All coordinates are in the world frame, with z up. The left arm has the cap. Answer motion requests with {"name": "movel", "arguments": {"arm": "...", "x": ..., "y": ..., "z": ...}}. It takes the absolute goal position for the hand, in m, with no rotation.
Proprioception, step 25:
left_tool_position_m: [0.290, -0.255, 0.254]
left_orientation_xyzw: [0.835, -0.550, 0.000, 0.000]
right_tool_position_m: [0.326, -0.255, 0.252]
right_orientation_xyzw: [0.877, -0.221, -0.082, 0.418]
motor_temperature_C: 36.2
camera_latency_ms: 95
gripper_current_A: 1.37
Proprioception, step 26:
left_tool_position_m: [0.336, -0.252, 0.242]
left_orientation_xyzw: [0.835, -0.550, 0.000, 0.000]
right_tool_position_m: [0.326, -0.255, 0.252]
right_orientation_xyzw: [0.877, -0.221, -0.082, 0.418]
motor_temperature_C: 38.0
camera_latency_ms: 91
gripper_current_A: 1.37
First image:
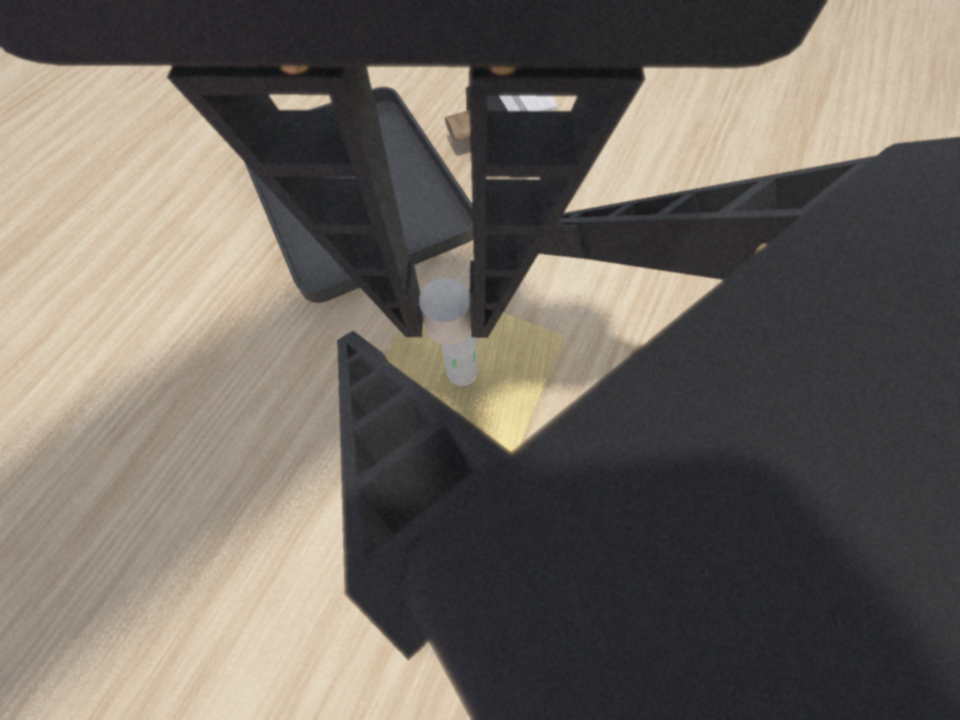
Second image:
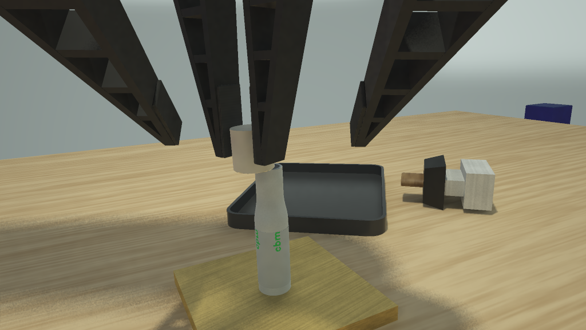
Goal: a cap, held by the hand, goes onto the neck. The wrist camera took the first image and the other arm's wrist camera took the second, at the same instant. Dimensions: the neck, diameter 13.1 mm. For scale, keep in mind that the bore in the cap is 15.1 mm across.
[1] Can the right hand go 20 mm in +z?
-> {"name": "movel", "arguments": {"arm": "right", "x": 0.326, "y": -0.255, "z": 0.272}}

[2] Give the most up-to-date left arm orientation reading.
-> [0.835, -0.550, 0.000, 0.000]

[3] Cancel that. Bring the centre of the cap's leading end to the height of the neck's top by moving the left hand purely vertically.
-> {"name": "movel", "arguments": {"arm": "left", "x": 0.336, "y": -0.252, "z": 0.242}}

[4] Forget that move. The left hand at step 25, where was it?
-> [0.290, -0.255, 0.254]
